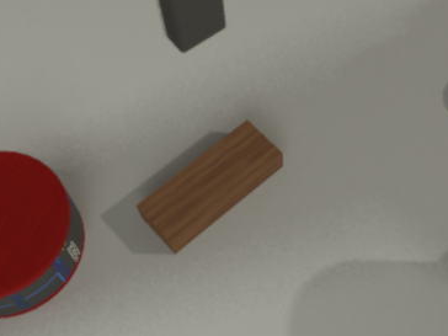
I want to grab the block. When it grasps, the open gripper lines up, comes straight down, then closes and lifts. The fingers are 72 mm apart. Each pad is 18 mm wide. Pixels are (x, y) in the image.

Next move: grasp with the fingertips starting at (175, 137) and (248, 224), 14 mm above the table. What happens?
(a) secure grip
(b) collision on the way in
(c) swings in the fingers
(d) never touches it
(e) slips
a
